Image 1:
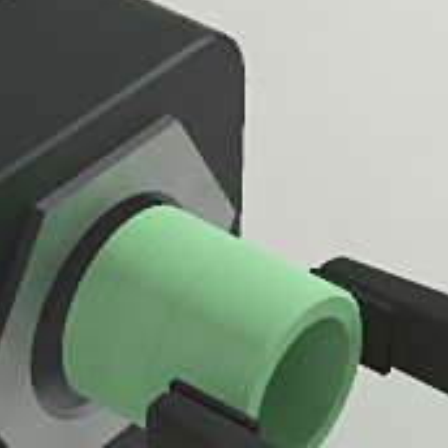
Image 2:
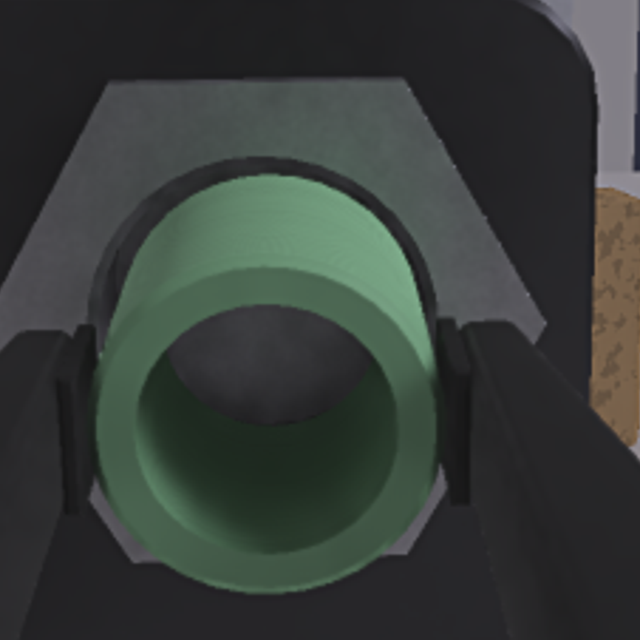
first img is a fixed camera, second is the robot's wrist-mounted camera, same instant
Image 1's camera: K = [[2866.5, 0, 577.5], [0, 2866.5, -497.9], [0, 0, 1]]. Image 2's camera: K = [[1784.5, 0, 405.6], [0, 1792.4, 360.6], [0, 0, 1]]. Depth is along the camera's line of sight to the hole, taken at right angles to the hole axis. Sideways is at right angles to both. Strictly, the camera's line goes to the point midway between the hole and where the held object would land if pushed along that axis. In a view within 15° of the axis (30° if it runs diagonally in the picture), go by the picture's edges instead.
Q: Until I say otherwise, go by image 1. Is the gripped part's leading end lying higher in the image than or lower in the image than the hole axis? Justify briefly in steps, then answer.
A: Leading end at (130, 300), hole at (112, 305)
Gap along the axis ≈ 2.6 mm
Pushed straight in, it lands at (116, 293)
Its miss has a component of 11.9 px toward the top of the picture
Scale that way ≈ 7.39 px/mm
Offset = 11.9 / 7.39 = 1.6 mm
Answer: higher
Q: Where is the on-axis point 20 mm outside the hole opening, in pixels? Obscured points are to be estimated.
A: (222, 361)
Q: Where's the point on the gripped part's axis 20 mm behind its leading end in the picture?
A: (240, 357)
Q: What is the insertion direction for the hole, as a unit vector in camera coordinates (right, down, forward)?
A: [-0.84, -0.26, 0.48]
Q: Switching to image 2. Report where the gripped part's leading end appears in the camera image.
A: (271, 322)
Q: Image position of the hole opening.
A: (263, 330)
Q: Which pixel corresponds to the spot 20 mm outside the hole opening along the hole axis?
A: (260, 395)
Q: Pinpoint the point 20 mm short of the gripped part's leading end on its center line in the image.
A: (269, 388)
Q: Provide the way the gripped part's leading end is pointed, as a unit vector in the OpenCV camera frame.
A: [-0.06, -0.30, 0.95]
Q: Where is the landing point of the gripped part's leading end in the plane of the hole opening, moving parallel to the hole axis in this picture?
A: (271, 315)
